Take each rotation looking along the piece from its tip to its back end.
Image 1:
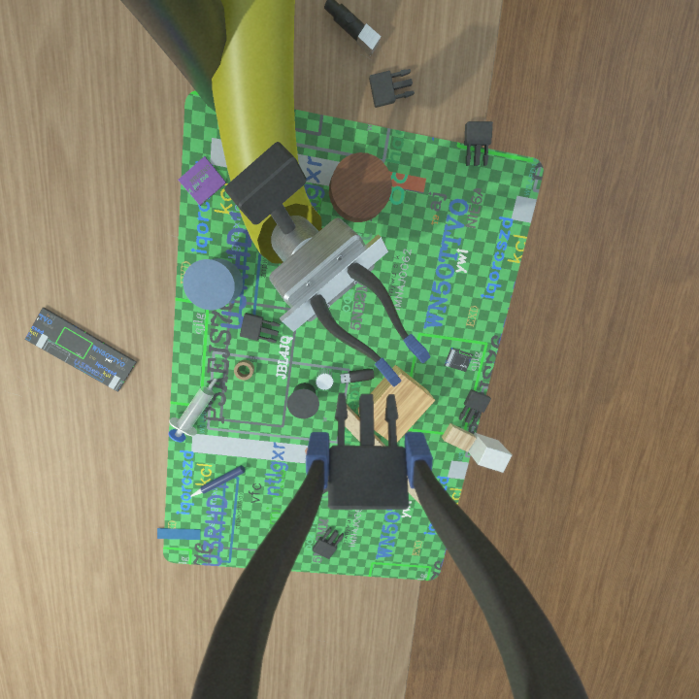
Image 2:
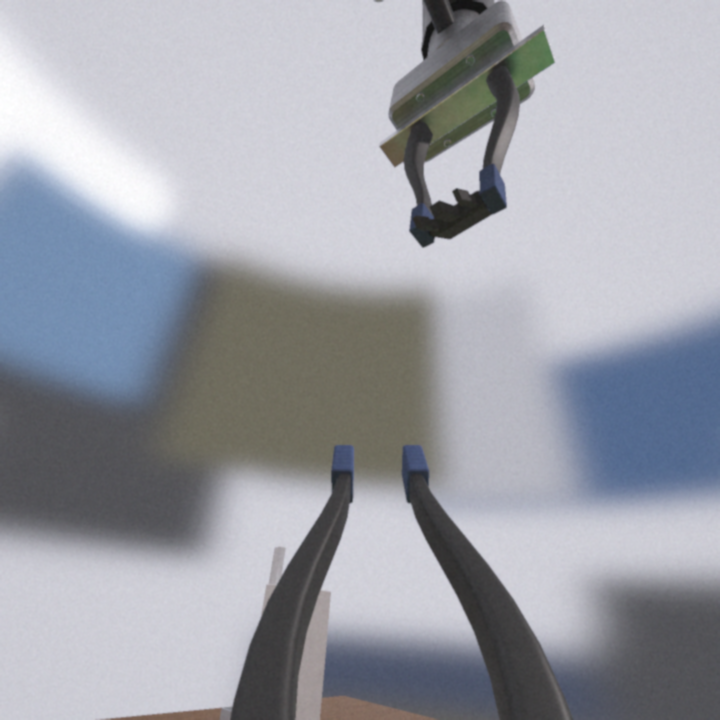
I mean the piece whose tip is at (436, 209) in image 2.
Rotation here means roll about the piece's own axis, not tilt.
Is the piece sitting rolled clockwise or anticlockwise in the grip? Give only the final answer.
anticlockwise
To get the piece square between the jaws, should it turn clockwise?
yes
